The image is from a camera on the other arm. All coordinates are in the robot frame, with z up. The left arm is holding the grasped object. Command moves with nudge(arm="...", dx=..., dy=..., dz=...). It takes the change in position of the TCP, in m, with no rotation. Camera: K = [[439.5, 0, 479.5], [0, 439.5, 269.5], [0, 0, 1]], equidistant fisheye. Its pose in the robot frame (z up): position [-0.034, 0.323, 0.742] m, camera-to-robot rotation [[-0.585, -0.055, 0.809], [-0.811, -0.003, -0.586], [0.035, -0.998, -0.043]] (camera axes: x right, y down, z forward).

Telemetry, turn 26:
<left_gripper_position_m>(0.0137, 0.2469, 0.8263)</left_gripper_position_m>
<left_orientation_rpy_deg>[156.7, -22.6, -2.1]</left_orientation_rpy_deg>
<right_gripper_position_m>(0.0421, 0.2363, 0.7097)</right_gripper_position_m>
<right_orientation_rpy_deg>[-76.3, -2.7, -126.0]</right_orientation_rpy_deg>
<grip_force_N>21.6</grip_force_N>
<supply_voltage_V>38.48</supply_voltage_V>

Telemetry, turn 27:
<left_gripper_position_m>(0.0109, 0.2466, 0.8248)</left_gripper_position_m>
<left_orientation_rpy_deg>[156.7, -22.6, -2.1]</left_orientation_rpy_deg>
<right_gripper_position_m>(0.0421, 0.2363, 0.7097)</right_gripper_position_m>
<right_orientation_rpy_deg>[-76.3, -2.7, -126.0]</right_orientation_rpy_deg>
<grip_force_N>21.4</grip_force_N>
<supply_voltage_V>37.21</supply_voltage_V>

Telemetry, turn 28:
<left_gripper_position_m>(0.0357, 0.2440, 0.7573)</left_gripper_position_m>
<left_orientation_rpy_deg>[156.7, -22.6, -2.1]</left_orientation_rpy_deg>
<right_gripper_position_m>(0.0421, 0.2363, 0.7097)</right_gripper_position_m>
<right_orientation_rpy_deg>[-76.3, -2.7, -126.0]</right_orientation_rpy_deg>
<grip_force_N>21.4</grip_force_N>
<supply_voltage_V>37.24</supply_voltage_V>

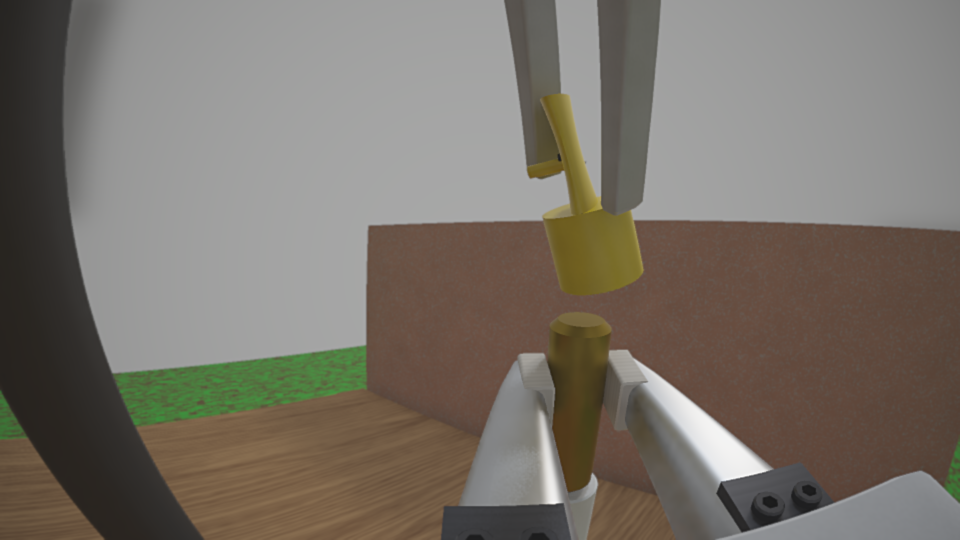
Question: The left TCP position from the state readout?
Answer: (0.0357, 0.2440, 0.7573)
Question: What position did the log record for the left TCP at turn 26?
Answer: (0.0137, 0.2469, 0.8263)
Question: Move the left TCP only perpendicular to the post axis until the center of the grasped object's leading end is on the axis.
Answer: nudge(arm="left", dx=0.0007, dy=0.0061, dz=-0.0006)
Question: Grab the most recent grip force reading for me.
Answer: 21.4 N
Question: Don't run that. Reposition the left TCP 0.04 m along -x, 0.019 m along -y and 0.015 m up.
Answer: nudge(arm="left", dx=-0.0400, dy=-0.0190, dz=0.0150)
